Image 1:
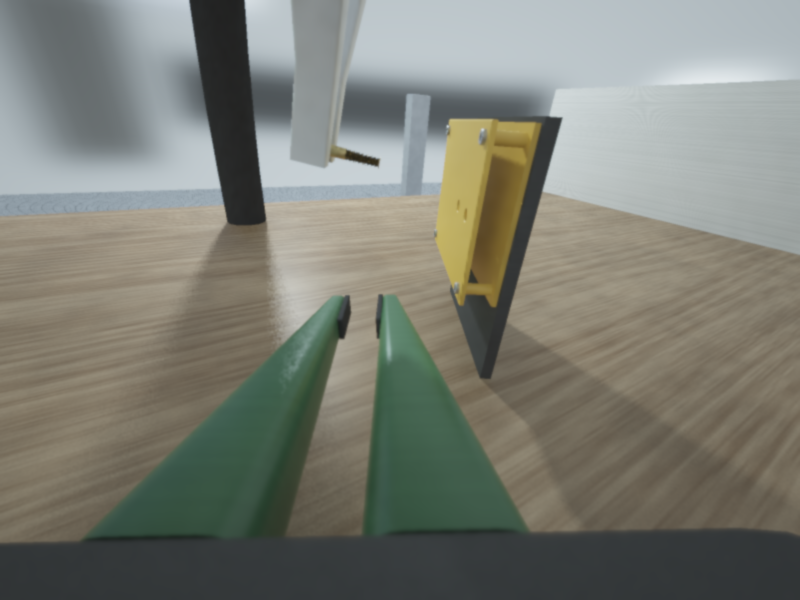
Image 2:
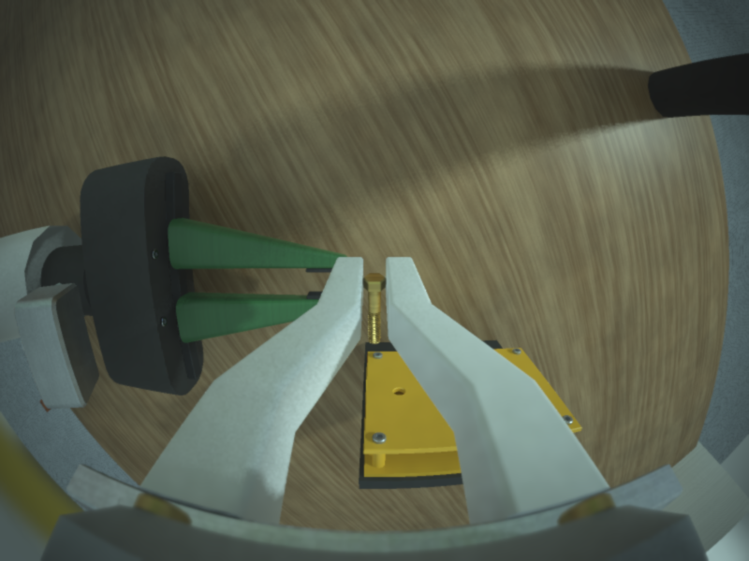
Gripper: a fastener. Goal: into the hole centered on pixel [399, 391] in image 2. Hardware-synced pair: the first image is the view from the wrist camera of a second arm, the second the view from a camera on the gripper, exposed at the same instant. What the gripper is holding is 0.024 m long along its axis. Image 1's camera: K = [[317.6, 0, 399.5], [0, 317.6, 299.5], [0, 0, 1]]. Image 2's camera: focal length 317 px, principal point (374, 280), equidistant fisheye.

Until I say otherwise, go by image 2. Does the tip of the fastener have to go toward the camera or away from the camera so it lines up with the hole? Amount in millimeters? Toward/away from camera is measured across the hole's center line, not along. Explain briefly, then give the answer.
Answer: Image 2: tip at (374, 340), hole at (399, 391)
Image 1: tip at (379, 163), hole at (465, 215)
Let g be the gap along the axis, d the offset away from image 2's camera, and s the offset to the right in image 2
s ≈ -10.2 mm
In image 2 it looks 16.5 mm out along the axis: 0.79 g + 0.61 d + 0.03 s = 16.5
In image 1 it looks -16.0 mm across the axis (down is positive): 0.95 d - 0.3 s = -16.0
Solving: g = 36.8 mm, d = -20.1 mm
Answer: away, 20.1 mm
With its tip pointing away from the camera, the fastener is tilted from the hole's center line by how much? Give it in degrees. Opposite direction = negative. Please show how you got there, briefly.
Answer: Tip at (374, 340)
20 mm back along its center line: (374, 288)
If it were straight, that would be at (375, 283)
The difference has a component of 3.8 px toward the camera
At about 1.06 px/mm, that's 3.8 / 1.06 = 3.6 mm
Its tail end leans asin(3.6 / 20) = 10° that way, so its tip points away from the camera
Answer: 10
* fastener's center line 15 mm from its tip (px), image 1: (337, 152)
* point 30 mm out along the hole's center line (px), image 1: (394, 211)
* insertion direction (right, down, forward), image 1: [1.00, 0.05, 0.05]
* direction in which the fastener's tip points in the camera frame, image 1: [0.97, 0.20, 0.15]
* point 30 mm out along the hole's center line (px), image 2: (402, 331)
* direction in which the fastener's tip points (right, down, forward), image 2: [0.00, 0.88, 0.47]
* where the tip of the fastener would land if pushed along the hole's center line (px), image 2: (373, 420)
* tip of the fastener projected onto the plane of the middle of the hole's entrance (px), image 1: (480, 170)
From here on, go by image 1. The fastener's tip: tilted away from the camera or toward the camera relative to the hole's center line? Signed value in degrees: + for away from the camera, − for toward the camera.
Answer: 2
